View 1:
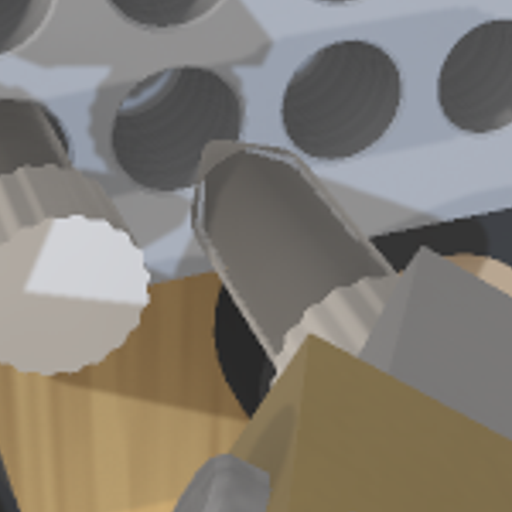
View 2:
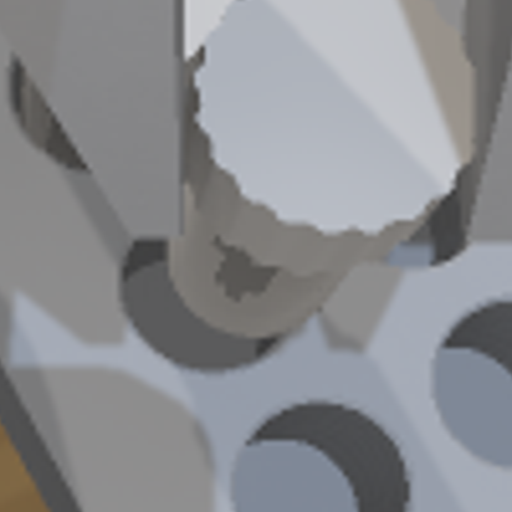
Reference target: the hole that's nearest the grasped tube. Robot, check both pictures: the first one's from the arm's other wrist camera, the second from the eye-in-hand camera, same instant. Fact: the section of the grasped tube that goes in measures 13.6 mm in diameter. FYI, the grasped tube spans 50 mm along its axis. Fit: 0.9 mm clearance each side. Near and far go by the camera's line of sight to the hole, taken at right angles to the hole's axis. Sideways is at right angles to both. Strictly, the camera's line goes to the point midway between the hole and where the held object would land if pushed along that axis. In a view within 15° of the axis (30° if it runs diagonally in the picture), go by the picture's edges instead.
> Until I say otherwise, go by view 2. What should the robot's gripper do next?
Shift the grasped tube 1.9 mm left and 1.0 mm farther from the camera. Then push it straight in.
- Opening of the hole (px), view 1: (179, 132)
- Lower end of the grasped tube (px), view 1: (216, 153)
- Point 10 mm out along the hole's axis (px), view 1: (207, 170)
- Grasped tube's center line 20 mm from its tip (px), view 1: (281, 244)
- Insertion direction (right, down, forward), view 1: [-0.42, -0.53, 0.73]
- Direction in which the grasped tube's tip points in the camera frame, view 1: [-0.41, -0.55, 0.73]
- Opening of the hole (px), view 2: (210, 283)
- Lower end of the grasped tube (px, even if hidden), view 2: (234, 287)
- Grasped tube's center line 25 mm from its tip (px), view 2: (277, 208)
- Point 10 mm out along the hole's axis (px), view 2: (227, 256)
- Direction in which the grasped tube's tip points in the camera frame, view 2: [-0.13, -0.01, 0.99]
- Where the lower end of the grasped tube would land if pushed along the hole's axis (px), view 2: (223, 304)
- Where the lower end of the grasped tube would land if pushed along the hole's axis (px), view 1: (197, 128)

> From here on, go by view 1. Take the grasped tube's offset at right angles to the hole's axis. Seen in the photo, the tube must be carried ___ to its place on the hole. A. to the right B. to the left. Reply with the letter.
B
